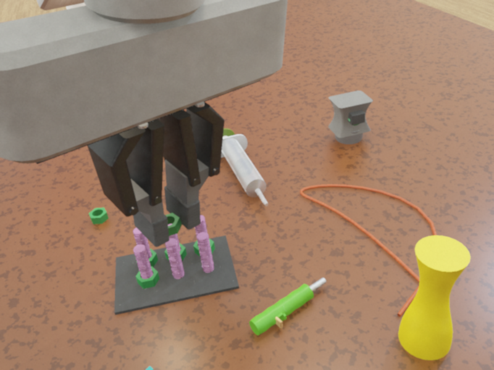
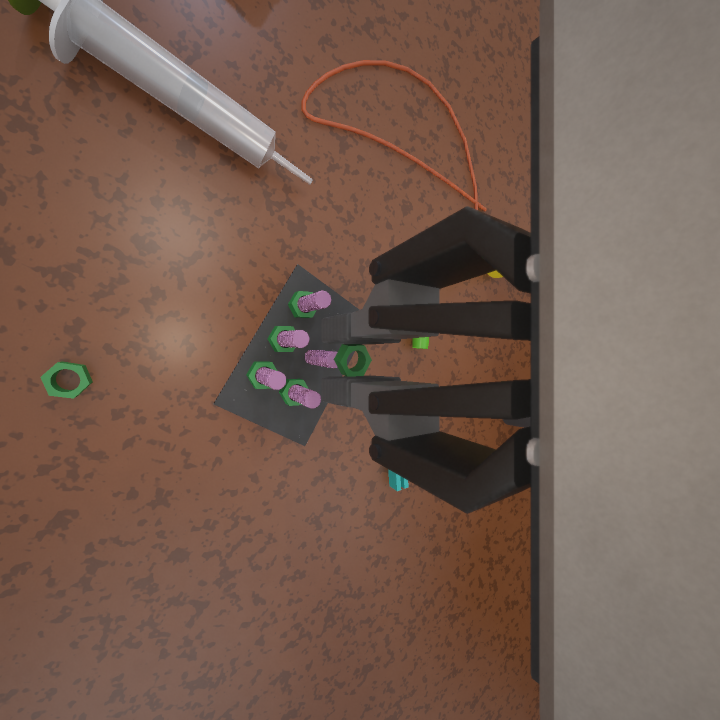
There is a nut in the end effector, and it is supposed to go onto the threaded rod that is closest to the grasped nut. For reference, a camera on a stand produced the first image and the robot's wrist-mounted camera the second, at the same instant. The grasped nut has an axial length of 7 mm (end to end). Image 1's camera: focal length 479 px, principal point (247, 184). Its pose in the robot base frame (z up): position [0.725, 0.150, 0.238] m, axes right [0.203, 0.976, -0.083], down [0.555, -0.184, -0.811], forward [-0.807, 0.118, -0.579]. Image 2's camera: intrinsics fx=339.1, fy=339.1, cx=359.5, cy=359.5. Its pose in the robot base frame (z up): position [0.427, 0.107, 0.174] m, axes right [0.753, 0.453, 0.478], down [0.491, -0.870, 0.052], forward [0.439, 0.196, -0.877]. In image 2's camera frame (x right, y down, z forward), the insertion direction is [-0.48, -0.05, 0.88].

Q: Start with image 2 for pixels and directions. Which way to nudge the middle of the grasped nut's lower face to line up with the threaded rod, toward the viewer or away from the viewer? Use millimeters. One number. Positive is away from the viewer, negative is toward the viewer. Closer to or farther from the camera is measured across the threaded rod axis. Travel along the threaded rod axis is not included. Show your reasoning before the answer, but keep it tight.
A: Image 2: leading end at (349, 358), threaded rod at (334, 359)
Image 1: leading end at (170, 228), threaded rod at (171, 242)
Let g be the gap along the axis, d the offset away from image 2's camera, and s the offset downward in image 2
s ≈ -1.4 mm
In image 2 it looks 6.0 mm out along the axis: 0.41 g + 0.91 d + 0.01 s = 6.0
In image 1 it looks 8.2 mm out along the axis: 0.76 g - 0.61 d - 0.21 s = 8.2
Solving: g = 11.5 mm, d = 1.4 mm
Answer: -1.4
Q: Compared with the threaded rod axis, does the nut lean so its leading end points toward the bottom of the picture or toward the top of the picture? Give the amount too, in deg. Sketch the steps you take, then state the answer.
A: Leading end at (349, 358)
10 mm back along its center line: (360, 362)
If it were straight, that would be at (360, 359)
The difference has a component of 2.9 px toward the bottom of the picture
At about 2.48 px/mm, that's 2.9 / 2.48 = 1.2 mm
Its rear end leans asin(1.2 / 10) = 7° that way, so its leading end points toward the top of the picture
Answer: Up, 7°
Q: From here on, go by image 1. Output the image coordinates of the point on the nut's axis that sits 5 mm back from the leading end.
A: (168, 223)
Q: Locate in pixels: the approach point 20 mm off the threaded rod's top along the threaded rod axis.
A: (165, 218)
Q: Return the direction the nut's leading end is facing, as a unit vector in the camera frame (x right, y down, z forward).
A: [0.17, 0.76, 0.63]
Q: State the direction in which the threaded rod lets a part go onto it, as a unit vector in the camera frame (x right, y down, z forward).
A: [0.08, 0.81, 0.58]
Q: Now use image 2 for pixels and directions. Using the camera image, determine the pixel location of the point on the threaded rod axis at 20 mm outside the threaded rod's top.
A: (355, 362)
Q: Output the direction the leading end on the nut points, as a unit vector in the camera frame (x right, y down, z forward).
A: [-0.47, -0.17, 0.87]
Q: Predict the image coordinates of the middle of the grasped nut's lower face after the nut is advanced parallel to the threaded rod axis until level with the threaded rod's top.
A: (337, 357)
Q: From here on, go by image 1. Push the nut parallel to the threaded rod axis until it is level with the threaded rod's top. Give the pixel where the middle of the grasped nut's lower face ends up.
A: (174, 242)
